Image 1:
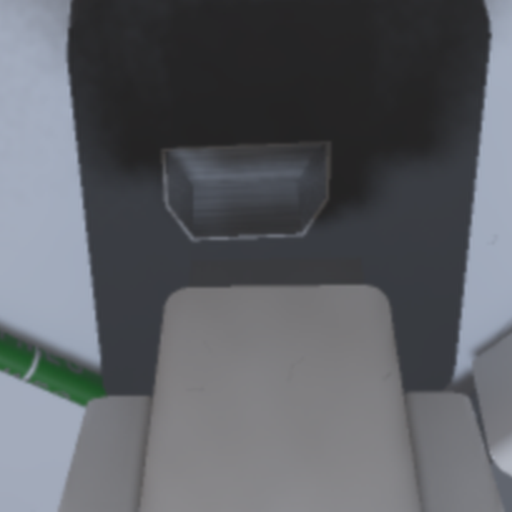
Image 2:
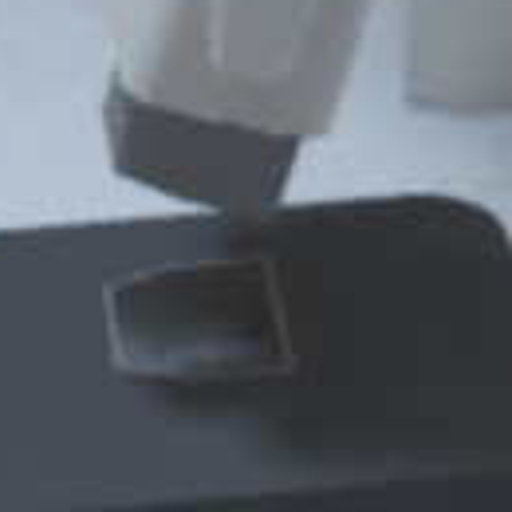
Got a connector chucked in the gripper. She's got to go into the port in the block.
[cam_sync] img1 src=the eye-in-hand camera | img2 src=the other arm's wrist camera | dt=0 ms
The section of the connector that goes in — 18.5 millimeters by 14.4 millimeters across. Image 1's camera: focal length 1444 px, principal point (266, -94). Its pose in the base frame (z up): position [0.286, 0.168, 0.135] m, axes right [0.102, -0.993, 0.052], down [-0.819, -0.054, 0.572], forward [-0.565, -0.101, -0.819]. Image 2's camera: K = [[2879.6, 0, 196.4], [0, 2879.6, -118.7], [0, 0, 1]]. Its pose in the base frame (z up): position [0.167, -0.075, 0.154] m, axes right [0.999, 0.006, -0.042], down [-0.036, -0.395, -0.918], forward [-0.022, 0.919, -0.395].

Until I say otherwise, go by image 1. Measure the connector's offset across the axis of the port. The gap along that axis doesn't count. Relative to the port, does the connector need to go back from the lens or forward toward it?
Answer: Forward toward the lens, 1 mm.

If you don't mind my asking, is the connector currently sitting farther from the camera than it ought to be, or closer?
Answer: farther

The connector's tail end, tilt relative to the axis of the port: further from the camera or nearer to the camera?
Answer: nearer

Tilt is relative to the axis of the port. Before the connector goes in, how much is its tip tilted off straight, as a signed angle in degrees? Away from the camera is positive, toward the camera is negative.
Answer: +19.2°

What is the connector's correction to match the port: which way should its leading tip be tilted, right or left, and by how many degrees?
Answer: Left, 2.0 degrees

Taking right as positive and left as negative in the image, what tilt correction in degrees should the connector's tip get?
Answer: -2.0°
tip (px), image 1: (277, 316)
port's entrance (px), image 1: (247, 192)
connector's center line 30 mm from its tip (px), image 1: (279, 498)
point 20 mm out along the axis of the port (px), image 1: (254, 328)
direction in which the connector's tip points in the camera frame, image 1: [0.00, -0.27, 0.96]
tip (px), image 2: (184, 159)
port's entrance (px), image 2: (196, 320)
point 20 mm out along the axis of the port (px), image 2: (186, 126)
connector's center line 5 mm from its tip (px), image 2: (199, 109)
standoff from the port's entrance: 18 mm
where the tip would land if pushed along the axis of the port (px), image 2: (192, 335)
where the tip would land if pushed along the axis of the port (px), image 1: (268, 194)
